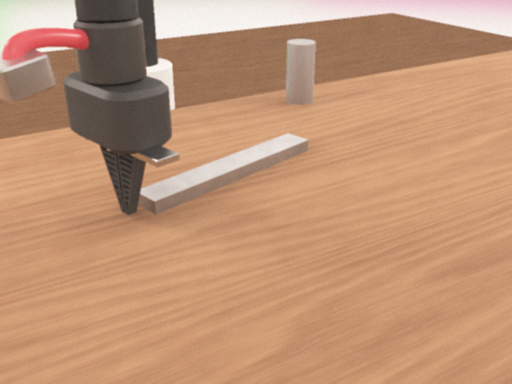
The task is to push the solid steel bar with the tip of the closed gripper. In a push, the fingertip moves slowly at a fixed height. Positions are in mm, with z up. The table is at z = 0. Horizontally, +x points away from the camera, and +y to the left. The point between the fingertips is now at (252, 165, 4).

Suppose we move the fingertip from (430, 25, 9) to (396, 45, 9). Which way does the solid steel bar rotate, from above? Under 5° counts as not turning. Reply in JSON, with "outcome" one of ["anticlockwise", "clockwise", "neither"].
{"outcome": "neither"}
